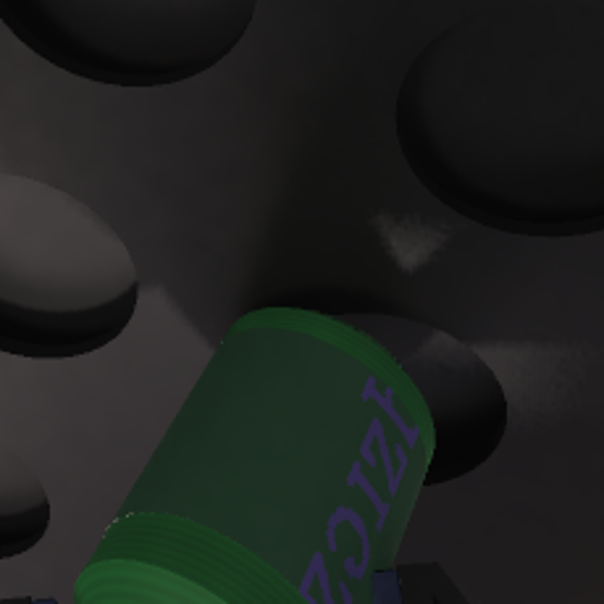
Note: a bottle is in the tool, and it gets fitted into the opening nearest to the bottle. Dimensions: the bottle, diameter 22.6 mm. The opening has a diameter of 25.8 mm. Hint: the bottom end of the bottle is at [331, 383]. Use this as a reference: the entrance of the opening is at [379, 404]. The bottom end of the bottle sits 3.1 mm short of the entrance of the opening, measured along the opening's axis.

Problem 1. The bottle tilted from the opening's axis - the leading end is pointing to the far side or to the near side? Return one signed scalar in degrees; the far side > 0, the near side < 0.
-1

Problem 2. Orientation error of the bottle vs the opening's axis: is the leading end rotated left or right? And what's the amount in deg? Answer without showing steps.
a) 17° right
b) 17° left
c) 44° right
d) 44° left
a

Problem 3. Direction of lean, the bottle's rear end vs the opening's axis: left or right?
Left

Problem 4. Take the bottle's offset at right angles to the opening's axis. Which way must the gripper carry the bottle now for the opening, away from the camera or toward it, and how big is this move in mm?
Away from the camera, 5.8 mm.

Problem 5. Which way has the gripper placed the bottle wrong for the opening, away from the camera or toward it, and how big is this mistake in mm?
Toward the camera, 5.8 mm.

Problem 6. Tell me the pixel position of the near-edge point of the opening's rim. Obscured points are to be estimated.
[388, 315]

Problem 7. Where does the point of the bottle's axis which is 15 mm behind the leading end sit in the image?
[268, 512]

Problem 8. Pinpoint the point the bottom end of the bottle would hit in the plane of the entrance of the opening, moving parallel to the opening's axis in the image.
[334, 357]
